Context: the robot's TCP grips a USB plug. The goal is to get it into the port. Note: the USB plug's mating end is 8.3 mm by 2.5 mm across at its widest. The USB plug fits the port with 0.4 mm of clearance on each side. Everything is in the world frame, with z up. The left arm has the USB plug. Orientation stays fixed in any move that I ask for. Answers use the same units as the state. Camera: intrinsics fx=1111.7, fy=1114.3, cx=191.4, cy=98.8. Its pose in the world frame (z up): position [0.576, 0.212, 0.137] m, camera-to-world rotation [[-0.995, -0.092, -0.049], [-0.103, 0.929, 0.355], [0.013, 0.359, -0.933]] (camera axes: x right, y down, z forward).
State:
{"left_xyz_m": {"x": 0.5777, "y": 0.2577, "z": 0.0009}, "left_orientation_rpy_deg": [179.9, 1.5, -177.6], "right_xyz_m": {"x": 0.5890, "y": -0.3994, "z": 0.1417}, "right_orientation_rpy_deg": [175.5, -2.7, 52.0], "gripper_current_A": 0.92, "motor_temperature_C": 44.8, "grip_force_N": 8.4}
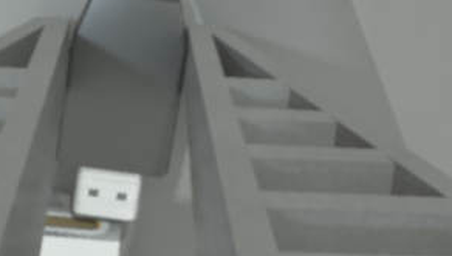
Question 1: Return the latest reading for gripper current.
0.92 A
